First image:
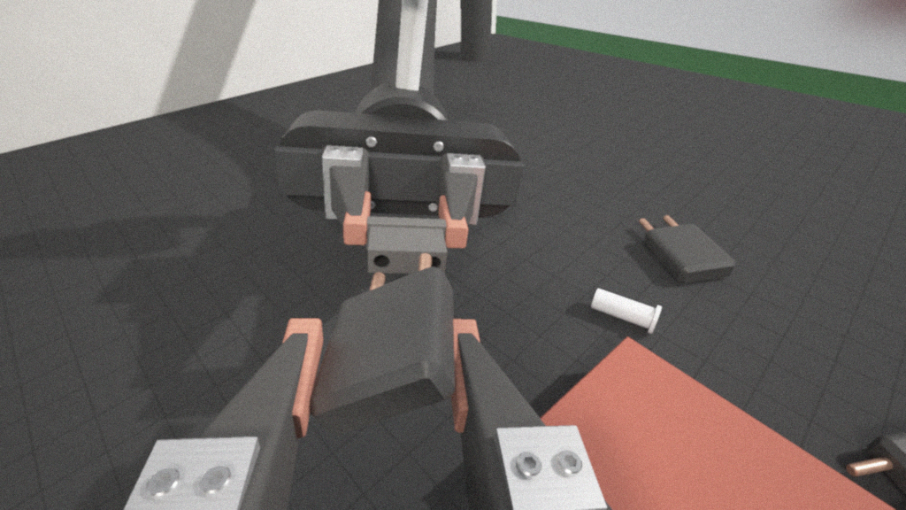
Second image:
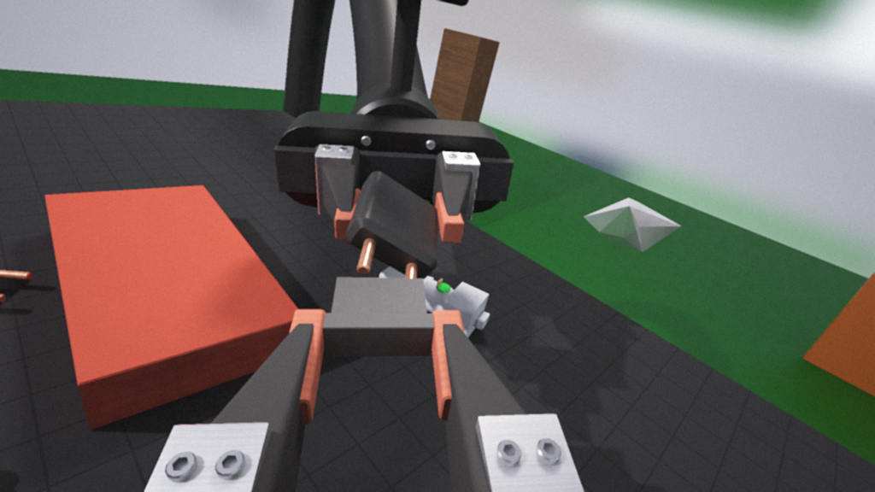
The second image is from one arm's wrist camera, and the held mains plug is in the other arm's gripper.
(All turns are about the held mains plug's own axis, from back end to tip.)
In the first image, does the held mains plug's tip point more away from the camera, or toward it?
away

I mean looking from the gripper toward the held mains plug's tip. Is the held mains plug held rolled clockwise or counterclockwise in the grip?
counterclockwise

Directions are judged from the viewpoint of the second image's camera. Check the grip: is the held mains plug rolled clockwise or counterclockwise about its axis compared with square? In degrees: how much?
31° clockwise
